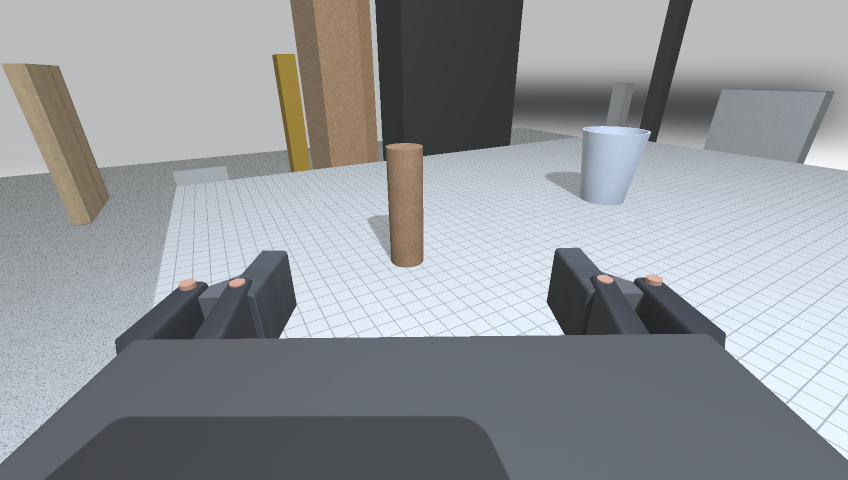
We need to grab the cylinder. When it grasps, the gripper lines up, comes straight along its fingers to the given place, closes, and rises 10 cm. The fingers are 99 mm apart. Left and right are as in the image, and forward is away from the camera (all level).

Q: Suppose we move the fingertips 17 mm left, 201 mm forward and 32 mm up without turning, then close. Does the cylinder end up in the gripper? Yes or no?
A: No

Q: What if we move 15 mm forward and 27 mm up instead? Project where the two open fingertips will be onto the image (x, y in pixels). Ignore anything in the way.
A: [294, 198] and [547, 196]

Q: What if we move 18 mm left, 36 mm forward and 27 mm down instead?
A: [289, 288] and [484, 286]

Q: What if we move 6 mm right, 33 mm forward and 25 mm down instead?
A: [333, 287] and [533, 285]

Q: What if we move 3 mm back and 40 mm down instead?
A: [304, 363] and [538, 361]
